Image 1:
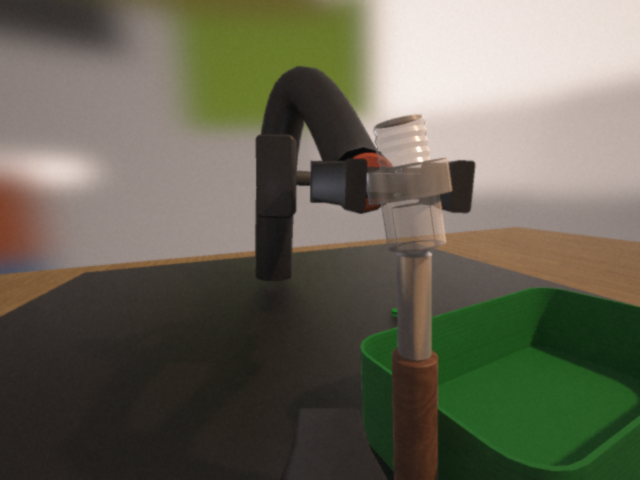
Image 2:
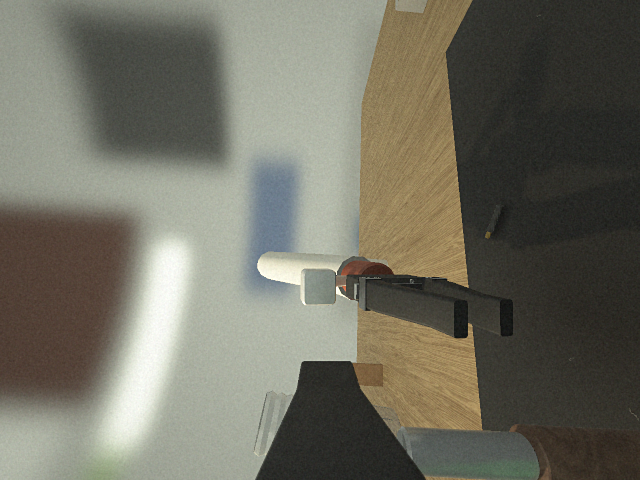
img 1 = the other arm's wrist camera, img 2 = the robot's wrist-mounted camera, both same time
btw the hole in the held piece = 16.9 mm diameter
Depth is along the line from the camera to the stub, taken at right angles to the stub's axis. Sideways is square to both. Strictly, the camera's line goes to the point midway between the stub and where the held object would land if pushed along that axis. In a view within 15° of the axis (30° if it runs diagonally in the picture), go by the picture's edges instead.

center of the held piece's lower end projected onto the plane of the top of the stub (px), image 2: [398, 443]
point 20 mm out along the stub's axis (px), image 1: [413, 208]
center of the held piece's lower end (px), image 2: [391, 443]
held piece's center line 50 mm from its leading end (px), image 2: [273, 422]
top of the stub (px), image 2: [401, 449]
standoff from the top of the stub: 3 mm
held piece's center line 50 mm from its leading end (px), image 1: [399, 133]
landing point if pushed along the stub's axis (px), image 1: [416, 252]
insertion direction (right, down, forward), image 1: [0.05, 0.99, 0.15]
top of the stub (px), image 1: [413, 251]
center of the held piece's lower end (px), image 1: [416, 245]
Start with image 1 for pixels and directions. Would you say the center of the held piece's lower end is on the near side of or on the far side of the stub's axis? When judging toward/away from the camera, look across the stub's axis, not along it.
near side
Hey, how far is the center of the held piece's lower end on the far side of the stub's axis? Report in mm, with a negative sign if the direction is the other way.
-3
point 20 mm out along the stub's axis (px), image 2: [352, 447]
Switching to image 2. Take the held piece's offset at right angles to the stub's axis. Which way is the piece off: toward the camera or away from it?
Away from the camera, 3 mm.
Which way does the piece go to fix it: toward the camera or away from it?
Toward the camera, 3 mm.
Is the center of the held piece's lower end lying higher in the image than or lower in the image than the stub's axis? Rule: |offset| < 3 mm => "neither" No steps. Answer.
neither
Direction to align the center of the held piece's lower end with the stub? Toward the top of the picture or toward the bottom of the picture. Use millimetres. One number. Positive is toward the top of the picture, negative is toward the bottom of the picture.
-2
